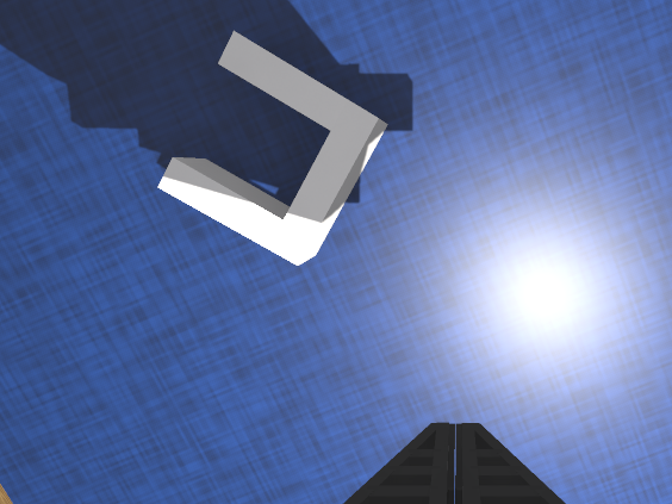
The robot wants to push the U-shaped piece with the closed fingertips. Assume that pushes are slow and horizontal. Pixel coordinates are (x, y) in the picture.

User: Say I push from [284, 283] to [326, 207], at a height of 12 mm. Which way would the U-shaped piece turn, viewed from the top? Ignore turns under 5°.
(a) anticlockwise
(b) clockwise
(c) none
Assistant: a

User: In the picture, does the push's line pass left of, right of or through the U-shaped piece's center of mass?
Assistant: Right of it

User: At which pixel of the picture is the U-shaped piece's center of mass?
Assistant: [291, 161]

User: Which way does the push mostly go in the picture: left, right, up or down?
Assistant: up
